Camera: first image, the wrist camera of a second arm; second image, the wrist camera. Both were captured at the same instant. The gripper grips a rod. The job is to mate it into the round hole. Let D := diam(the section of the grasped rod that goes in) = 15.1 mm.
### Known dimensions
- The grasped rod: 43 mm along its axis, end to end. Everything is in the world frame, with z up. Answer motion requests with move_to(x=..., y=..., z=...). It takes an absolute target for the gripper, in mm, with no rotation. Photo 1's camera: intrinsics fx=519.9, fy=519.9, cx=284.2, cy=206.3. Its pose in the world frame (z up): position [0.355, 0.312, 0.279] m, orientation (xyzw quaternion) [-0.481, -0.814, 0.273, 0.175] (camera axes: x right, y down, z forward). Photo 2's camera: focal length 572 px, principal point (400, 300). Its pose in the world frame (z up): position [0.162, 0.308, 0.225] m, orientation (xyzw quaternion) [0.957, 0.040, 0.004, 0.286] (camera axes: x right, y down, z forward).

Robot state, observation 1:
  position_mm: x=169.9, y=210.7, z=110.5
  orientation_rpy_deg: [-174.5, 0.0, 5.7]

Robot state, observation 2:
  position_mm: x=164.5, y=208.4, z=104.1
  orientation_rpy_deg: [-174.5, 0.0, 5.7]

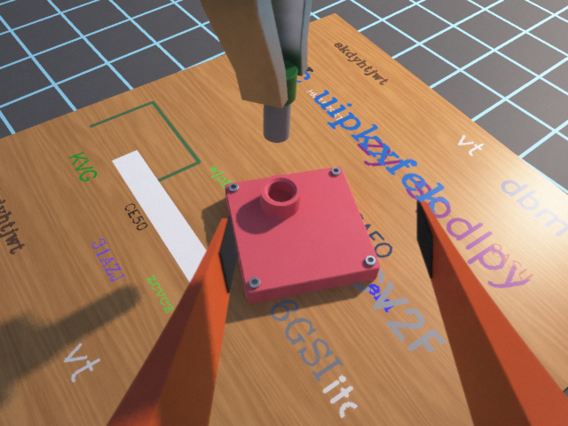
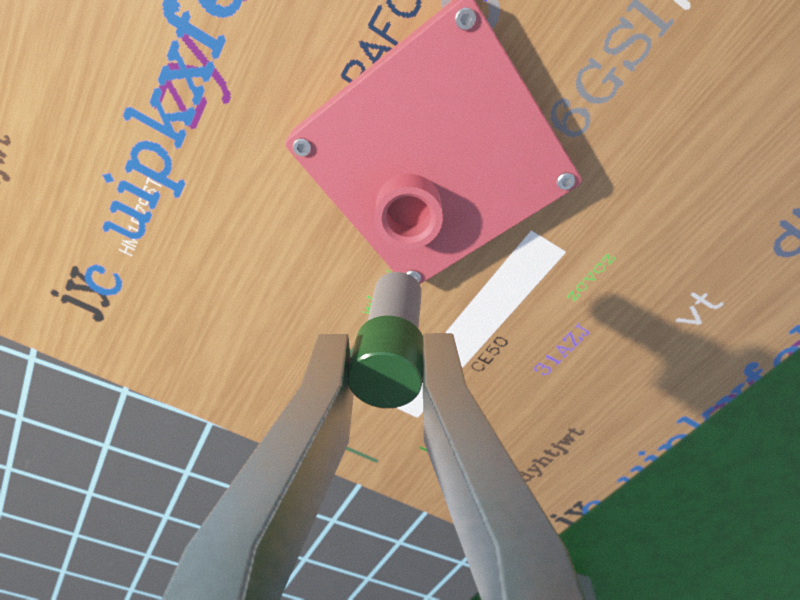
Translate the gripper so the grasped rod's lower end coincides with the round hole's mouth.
move_to(x=167.2, y=213.6, z=60.4)
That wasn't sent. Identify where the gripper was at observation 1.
x=169.9, y=210.7, z=110.5
